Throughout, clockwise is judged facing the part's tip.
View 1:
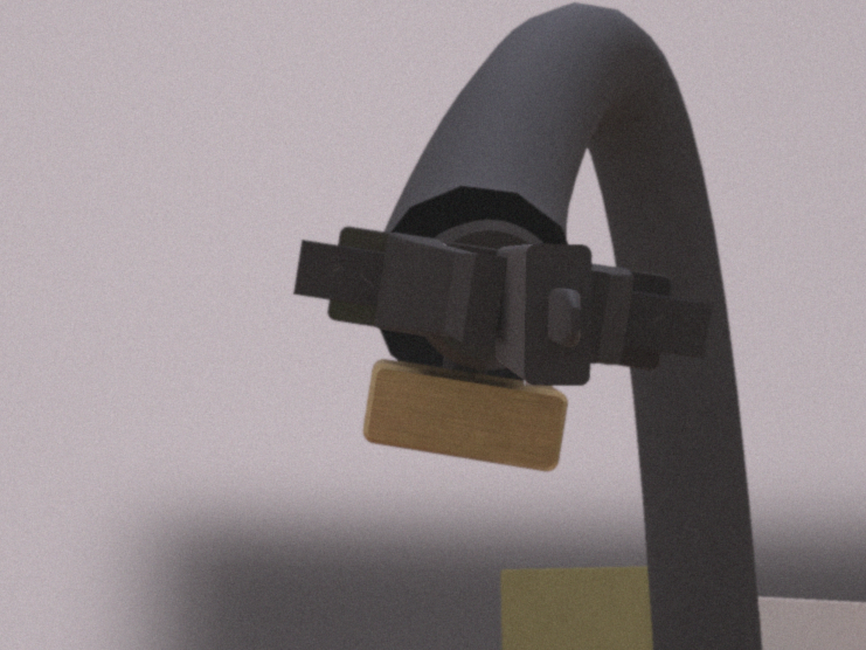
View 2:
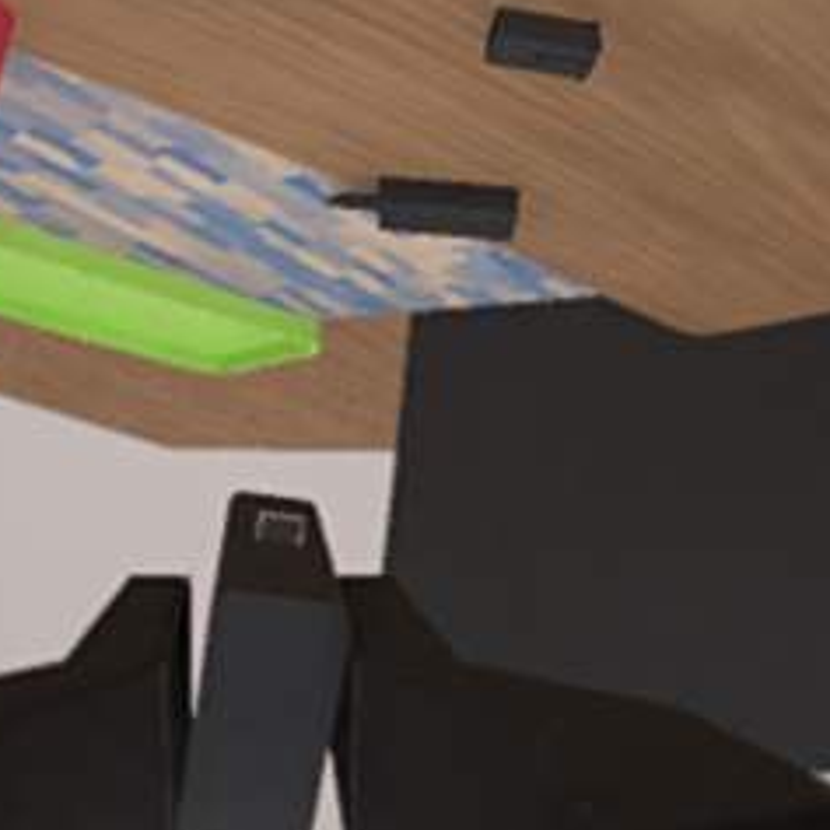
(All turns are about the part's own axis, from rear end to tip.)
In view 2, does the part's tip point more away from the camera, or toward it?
Away
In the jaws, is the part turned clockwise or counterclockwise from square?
Counterclockwise
